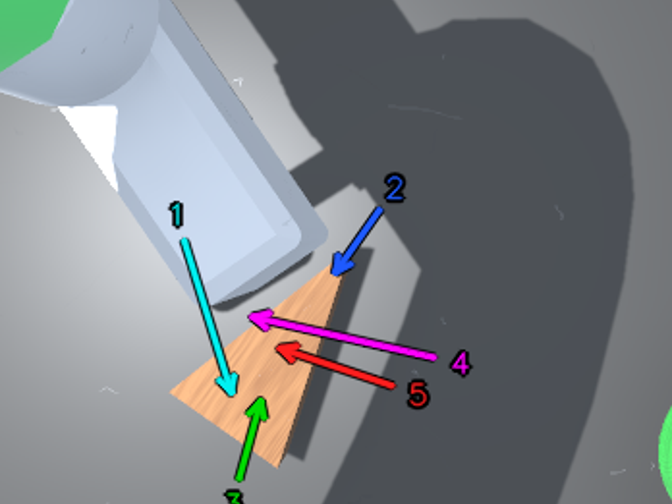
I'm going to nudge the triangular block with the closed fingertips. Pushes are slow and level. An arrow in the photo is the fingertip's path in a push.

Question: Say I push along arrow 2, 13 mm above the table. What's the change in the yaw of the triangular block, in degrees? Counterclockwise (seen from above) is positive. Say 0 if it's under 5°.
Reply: 0
